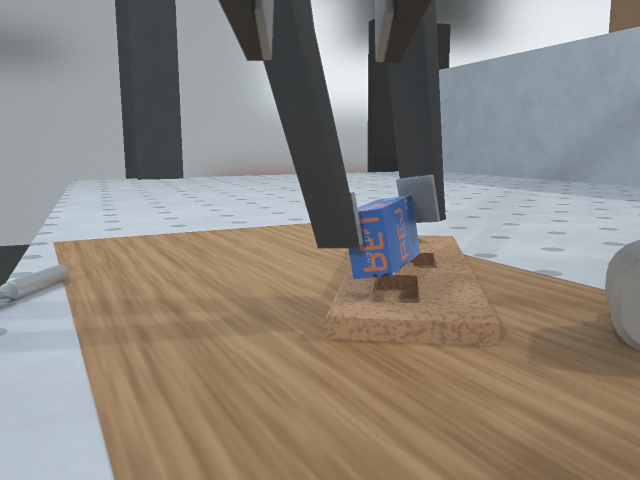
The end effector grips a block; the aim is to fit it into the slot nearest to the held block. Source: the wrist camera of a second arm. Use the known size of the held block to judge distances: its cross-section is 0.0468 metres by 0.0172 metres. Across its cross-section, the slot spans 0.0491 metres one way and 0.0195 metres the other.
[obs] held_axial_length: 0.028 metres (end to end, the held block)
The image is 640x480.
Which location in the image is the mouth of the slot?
x=396, y=287

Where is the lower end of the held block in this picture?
x=389, y=264

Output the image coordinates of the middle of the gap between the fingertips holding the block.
x=384, y=233

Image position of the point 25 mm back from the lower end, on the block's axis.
x=380, y=209

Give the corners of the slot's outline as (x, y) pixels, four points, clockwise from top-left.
x=376, y=274, x=417, y=275, x=419, y=303, x=370, y=301

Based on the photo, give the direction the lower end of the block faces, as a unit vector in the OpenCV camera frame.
[0.17, 0.98, 0.13]

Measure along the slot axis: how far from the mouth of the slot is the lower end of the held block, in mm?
9.5 mm

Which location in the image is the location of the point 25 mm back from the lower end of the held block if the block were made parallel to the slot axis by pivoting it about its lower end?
x=389, y=208

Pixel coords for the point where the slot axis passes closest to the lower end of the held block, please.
x=396, y=266

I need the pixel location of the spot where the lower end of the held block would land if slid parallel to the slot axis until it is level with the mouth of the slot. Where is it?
x=388, y=285

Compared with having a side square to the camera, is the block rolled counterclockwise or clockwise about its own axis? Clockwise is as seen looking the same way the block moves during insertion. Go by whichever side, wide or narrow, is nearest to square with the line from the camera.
Clockwise

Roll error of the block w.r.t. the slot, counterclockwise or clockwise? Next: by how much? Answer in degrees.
Clockwise, 16°

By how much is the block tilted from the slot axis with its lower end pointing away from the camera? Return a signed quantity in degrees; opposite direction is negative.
-1

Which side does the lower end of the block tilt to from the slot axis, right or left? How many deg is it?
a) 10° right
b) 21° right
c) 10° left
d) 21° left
a

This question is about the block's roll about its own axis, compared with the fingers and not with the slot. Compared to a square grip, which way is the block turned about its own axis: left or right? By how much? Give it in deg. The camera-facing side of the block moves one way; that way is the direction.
Right, 25°
